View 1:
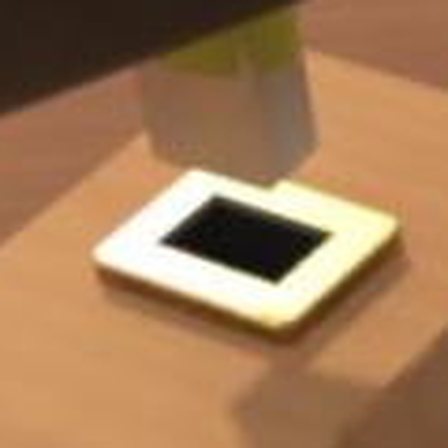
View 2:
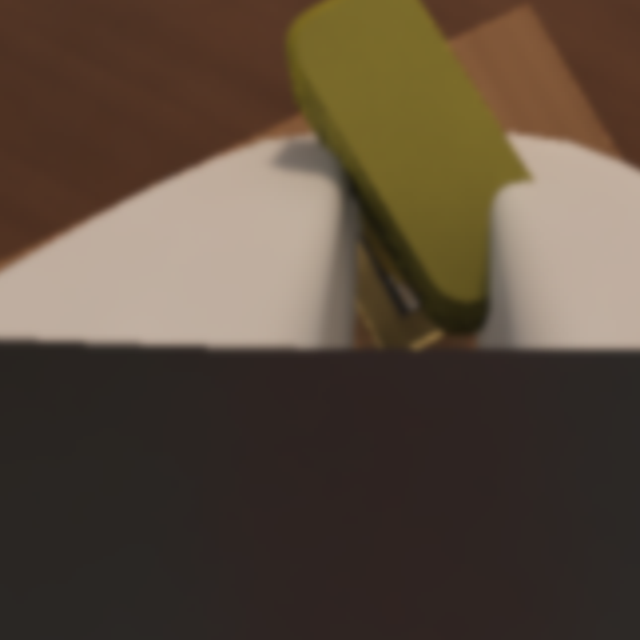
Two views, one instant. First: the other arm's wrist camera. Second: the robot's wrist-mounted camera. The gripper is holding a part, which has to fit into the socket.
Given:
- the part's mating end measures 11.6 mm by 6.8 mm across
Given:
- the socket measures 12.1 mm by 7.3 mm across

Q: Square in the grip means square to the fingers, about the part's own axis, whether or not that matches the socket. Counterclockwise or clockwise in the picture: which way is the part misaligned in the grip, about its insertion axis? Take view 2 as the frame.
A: counterclockwise
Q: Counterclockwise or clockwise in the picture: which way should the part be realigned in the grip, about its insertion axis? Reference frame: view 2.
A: clockwise
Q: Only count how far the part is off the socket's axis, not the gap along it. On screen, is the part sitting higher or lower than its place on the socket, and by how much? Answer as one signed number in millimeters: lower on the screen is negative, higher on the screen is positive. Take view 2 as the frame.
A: -2.1 mm
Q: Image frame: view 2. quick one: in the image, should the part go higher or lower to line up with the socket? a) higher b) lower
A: a
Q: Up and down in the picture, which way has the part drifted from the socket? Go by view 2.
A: Down
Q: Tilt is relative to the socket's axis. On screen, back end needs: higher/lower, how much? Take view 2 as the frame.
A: Higher, 2°
